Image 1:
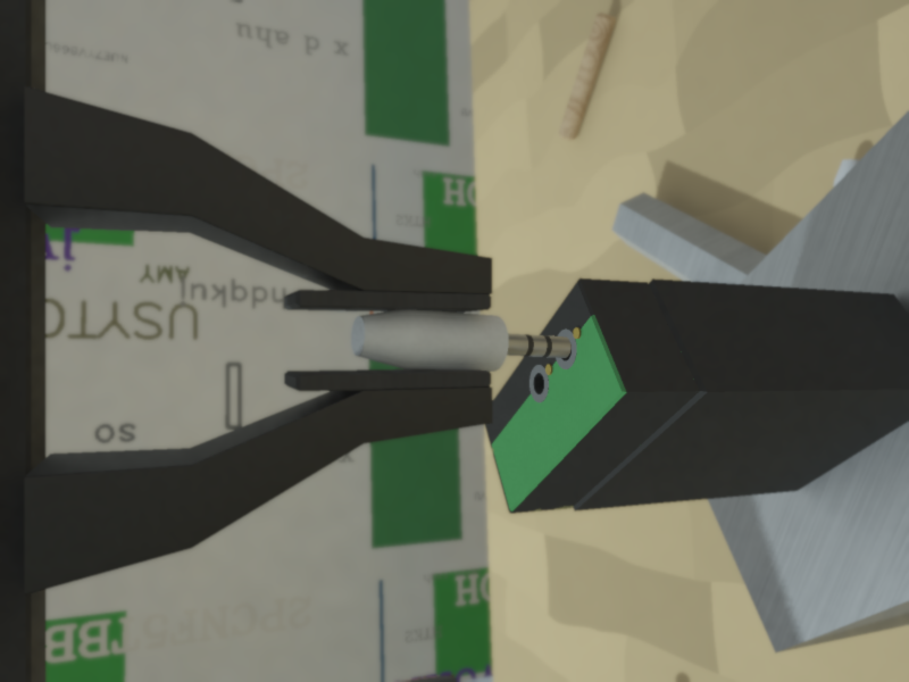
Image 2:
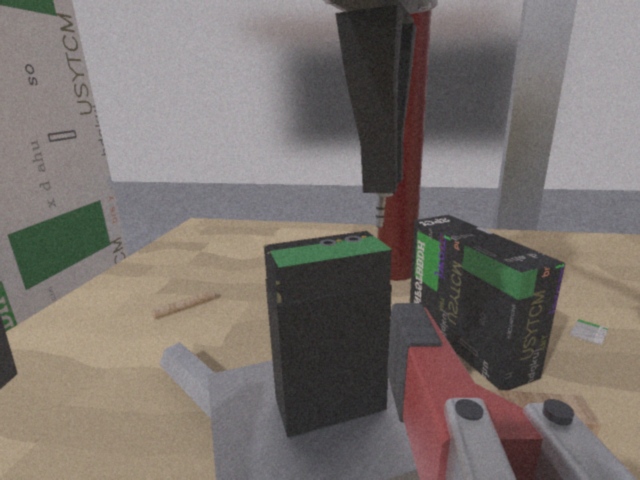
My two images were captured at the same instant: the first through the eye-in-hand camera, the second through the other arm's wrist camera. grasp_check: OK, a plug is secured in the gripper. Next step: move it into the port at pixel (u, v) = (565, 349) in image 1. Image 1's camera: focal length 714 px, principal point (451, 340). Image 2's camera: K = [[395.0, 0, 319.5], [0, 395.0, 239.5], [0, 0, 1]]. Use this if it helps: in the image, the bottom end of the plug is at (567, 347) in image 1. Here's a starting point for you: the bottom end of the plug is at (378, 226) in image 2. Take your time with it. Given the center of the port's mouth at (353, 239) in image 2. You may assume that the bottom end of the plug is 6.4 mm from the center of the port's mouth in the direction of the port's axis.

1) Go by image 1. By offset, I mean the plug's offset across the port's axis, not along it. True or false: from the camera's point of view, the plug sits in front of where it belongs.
True
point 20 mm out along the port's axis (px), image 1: (465, 347)
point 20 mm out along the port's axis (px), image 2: (353, 193)
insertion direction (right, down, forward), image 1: [0.92, 0.02, 0.39]
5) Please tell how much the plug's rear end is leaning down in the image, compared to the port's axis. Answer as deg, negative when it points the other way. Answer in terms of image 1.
-2
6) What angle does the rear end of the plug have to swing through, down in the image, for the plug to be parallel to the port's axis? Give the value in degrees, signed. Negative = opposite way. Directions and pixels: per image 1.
+2
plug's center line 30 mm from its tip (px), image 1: (398, 338)
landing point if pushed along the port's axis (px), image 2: (378, 240)
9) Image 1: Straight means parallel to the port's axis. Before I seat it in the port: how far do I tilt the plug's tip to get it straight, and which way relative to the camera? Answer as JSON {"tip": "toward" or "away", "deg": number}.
{"tip": "toward", "deg": 4}
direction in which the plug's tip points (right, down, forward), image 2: [-0.05, 0.94, 0.35]
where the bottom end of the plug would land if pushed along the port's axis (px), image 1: (599, 348)
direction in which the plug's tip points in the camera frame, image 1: [0.89, 0.05, 0.46]
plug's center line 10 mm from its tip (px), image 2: (380, 203)
